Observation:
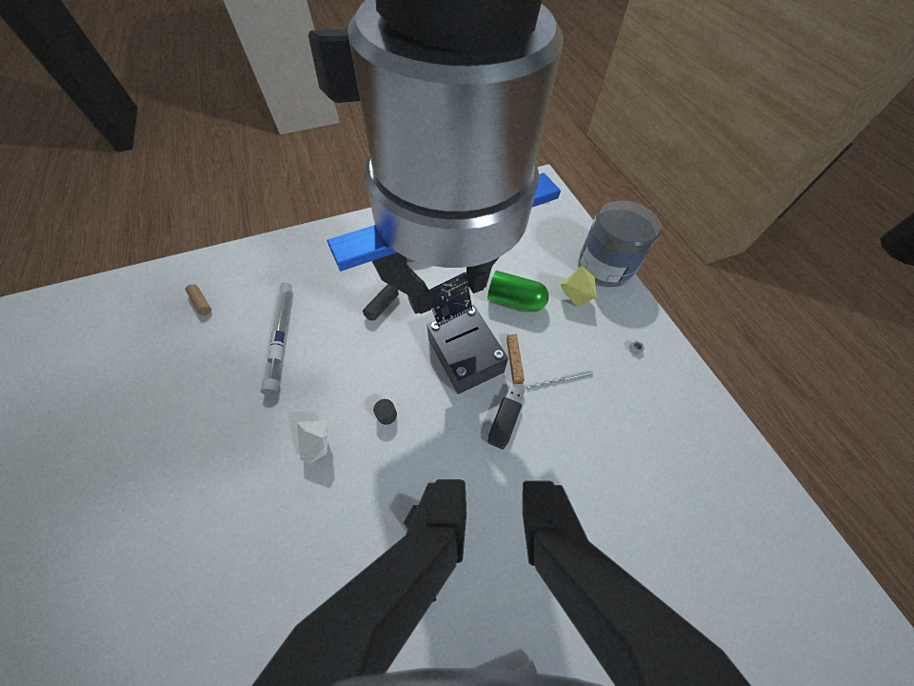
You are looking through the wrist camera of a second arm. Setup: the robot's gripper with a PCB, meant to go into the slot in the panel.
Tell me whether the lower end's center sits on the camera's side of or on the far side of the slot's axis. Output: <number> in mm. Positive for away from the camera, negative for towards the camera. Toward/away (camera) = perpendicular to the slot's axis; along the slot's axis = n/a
-1.3
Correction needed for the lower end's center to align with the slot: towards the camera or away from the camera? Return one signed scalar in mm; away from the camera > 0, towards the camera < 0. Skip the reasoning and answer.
1.3
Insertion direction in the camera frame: [0.00, 0.49, 0.87]
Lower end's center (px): [455, 317]
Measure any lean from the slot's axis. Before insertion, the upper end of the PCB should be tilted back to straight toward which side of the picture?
Right
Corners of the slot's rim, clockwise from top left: [444, 340], [477, 326], [479, 329], [446, 343]
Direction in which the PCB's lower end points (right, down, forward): [0.15, 0.47, 0.87]
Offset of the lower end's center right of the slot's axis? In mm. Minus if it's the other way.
-5.3
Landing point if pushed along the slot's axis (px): [455, 336]
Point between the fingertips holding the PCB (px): [448, 295]
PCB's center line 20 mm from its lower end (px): [450, 301]
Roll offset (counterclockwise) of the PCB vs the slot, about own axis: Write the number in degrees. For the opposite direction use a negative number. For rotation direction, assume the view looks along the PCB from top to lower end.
-0.1
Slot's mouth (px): [462, 334]
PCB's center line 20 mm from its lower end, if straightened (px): [455, 300]
